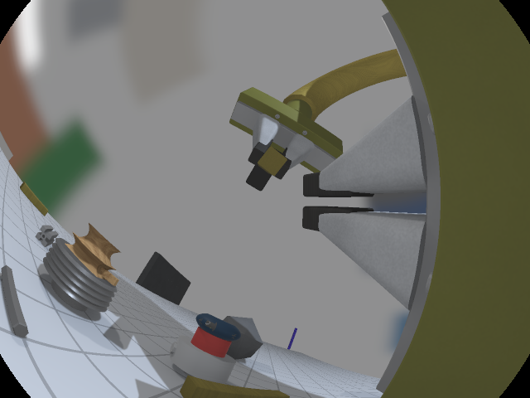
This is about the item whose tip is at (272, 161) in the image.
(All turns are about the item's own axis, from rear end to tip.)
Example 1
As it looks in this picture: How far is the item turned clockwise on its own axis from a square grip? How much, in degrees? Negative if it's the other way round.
8
